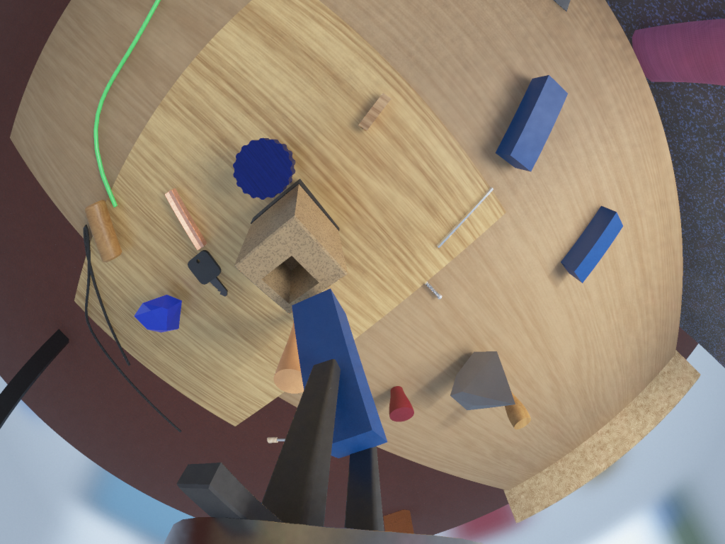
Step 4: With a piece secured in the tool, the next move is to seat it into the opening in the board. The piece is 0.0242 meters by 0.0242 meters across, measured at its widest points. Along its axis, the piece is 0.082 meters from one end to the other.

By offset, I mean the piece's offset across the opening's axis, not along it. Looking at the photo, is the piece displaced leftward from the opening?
No
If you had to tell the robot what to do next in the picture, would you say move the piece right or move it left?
I'd say move it left.
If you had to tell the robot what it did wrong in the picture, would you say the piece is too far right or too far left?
I'd say it's too far right.
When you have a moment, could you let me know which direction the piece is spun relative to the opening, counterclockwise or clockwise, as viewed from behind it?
Clockwise
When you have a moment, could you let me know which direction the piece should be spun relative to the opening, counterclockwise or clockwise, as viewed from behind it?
Counterclockwise
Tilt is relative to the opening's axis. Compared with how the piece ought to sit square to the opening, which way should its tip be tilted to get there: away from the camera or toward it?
Away from the camera
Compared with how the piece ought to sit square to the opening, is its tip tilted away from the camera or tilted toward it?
Toward it
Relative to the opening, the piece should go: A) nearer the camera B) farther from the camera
A
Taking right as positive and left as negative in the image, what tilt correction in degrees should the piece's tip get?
6°
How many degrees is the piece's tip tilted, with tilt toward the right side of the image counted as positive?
-6°
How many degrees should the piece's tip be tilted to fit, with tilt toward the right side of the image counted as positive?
6°
